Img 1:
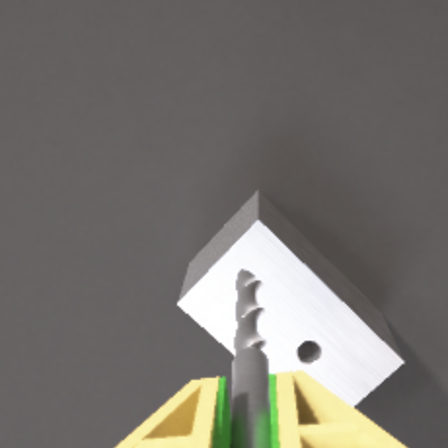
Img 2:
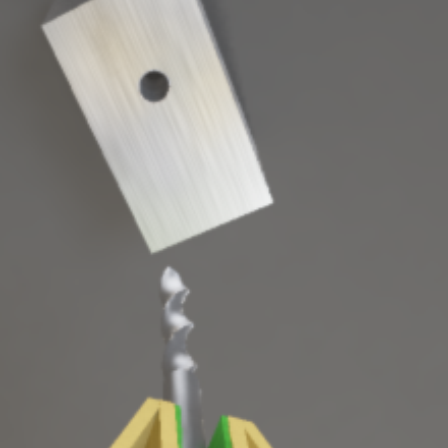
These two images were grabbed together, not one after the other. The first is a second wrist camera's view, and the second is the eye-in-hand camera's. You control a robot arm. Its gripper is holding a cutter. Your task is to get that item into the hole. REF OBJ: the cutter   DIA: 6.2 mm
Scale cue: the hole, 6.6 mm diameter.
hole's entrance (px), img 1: (309, 352)
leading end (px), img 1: (249, 278)
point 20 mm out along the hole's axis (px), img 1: (314, 383)
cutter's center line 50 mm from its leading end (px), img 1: (251, 381)
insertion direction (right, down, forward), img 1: [0.00, -0.45, 0.89]
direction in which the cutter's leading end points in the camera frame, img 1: [-0.01, -0.49, 0.87]
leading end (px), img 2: (173, 280)
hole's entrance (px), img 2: (154, 87)
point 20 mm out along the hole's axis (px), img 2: (154, 114)
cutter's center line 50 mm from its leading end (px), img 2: (182, 405)
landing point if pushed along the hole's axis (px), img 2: (171, 229)
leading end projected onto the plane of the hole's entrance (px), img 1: (250, 248)

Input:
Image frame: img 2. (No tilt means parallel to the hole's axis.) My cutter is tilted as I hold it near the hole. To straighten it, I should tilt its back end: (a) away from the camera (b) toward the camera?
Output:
a

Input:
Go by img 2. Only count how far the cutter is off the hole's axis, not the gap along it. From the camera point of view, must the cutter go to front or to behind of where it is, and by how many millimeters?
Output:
To front, 32.8 mm

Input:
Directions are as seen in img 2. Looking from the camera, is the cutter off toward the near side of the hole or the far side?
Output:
Far side
